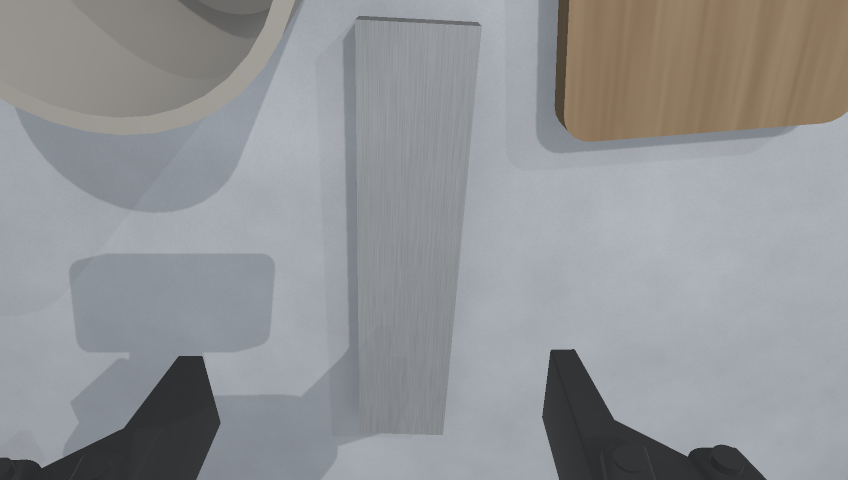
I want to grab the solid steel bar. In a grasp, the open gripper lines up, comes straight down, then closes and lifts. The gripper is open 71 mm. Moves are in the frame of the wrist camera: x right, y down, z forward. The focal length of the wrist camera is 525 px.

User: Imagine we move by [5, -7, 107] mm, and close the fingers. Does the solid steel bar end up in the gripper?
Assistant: Yes

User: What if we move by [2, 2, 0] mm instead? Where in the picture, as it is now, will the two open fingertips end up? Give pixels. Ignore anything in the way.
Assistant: [220, 399] and [554, 393]

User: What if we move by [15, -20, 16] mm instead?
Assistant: [300, 289] and [593, 284]

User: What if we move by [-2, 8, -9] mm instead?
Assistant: [182, 446] and [545, 440]

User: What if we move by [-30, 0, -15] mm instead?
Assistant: [14, 415] and [401, 408]

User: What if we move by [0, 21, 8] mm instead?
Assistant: [226, 472] and [538, 466]

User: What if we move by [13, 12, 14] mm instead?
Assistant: [288, 426] and [585, 421]
